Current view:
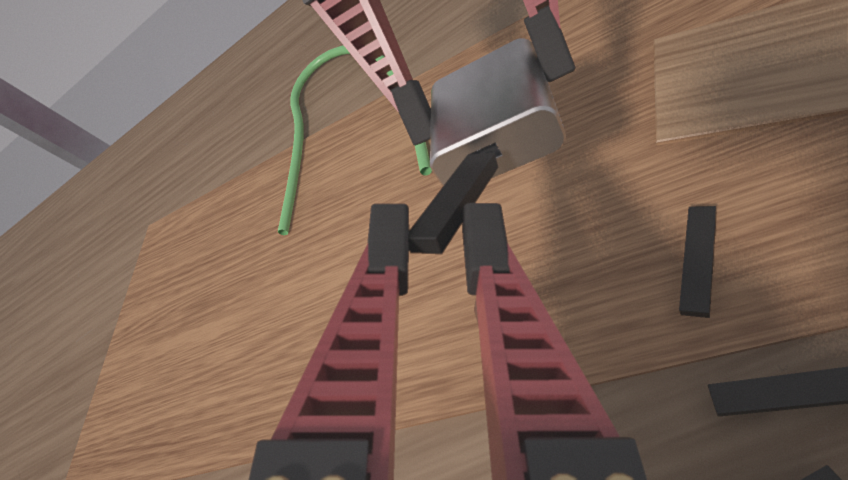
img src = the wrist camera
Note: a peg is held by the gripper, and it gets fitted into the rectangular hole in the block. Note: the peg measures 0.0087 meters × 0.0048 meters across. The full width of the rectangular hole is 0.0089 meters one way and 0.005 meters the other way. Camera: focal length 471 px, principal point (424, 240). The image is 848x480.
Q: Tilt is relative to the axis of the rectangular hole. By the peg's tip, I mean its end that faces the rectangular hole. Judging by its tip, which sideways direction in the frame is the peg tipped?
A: Right
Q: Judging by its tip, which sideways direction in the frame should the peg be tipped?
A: Left
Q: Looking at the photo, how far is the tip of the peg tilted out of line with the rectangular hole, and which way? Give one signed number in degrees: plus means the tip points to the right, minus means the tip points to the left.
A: 23°
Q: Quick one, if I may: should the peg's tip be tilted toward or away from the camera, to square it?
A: Toward
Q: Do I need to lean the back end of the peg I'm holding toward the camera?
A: No.
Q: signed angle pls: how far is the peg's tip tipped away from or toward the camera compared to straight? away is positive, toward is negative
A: +9°
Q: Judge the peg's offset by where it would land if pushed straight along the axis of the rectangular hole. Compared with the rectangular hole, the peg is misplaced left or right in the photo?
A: Left
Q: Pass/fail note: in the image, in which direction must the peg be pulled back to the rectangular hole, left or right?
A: Right
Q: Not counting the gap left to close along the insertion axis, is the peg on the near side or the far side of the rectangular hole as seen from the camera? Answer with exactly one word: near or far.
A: near
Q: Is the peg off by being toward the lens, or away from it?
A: Toward the lens, 2.1 mm.
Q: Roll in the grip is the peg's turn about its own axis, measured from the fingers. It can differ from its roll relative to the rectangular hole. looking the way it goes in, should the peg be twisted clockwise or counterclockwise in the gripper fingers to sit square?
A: clockwise
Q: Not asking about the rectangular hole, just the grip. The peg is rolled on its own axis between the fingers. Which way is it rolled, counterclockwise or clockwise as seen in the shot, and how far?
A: Counterclockwise, 19°
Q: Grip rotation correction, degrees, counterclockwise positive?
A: -19°
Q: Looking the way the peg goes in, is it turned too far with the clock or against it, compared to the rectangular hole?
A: With it
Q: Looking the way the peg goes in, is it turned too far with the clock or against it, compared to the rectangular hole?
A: With it
